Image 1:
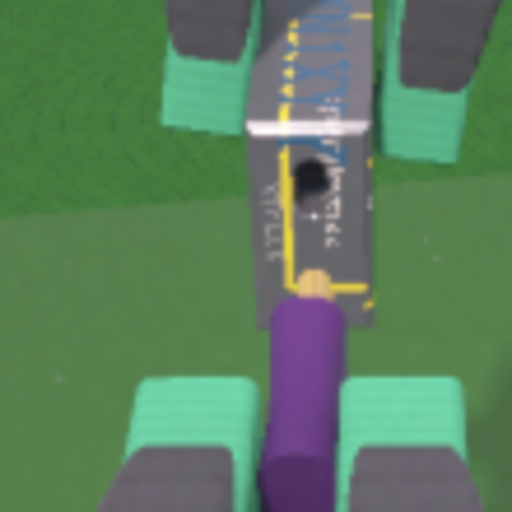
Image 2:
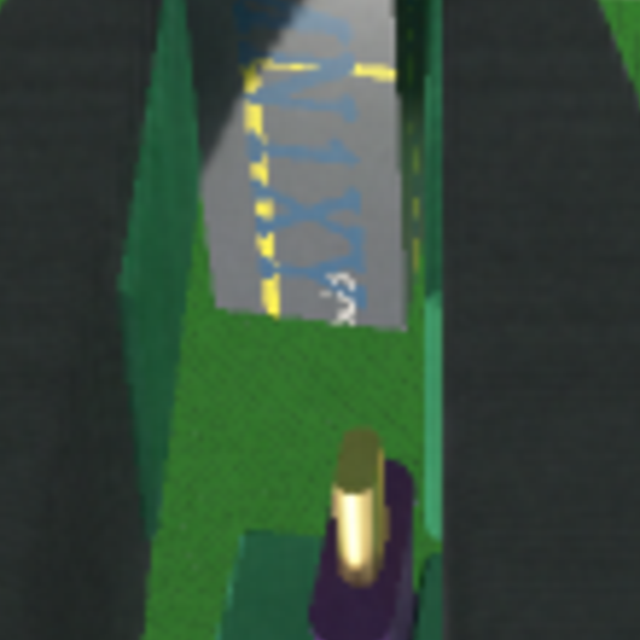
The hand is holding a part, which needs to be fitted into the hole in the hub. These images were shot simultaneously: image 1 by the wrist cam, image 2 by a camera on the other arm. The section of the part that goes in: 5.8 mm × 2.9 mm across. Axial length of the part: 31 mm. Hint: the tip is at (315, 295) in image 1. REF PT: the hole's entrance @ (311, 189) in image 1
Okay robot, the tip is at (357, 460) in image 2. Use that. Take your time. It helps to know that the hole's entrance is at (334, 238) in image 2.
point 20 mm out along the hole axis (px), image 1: (303, 304)
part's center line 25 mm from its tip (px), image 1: (304, 480)
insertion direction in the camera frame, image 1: [0.00, -0.55, 0.83]
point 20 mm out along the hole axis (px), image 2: (346, 417)
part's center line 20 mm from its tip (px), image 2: (367, 611)
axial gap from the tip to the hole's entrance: 21.8 mm
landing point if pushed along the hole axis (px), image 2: (345, 266)
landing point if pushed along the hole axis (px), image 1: (322, 170)
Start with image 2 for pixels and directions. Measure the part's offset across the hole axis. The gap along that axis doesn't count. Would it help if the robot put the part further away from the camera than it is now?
Yes
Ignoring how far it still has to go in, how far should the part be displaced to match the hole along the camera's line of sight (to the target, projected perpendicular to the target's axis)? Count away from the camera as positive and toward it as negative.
+2.3 mm
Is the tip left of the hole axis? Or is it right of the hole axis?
right
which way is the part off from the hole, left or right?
right
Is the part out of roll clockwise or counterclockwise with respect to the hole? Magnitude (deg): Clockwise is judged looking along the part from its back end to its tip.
0.0 deg
